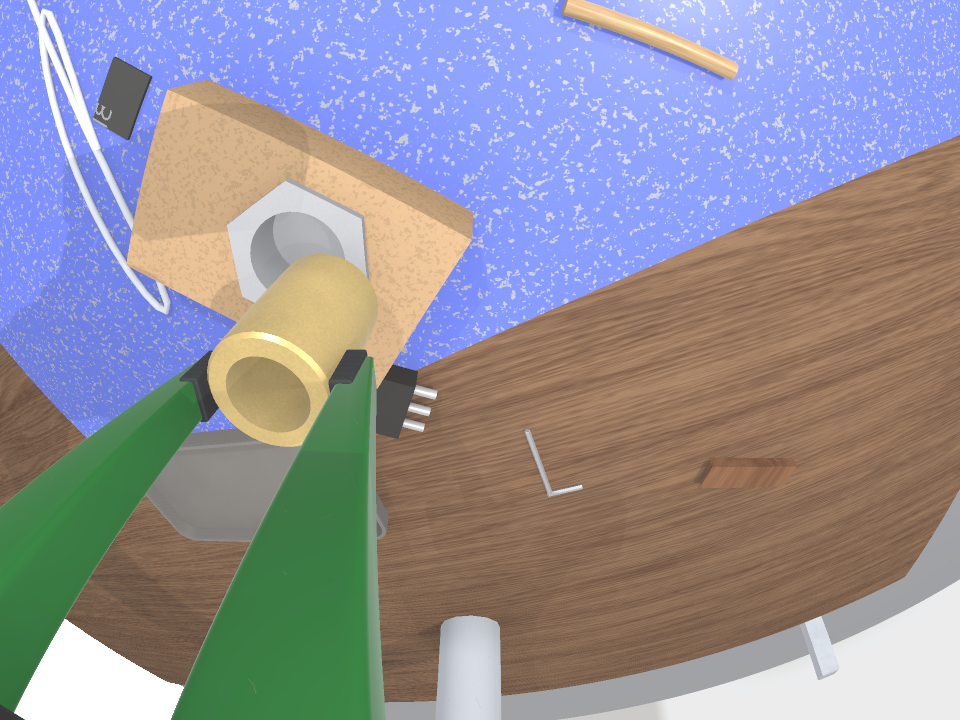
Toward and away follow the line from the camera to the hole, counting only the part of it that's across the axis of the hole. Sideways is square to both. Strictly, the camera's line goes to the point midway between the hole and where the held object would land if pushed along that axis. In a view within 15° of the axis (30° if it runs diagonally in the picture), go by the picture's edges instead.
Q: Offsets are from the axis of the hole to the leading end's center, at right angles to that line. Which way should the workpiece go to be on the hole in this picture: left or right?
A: left

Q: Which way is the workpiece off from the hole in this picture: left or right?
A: right

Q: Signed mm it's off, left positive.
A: -18 mm

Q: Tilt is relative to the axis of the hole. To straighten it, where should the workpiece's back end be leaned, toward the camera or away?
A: It should be leaned away from the camera.

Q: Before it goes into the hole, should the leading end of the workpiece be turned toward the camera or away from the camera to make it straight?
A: toward

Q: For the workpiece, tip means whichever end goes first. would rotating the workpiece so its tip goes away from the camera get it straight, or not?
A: no

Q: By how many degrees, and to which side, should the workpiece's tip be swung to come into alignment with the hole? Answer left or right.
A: 4 degrees, left

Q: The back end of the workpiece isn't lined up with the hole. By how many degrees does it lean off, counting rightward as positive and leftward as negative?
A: -4°
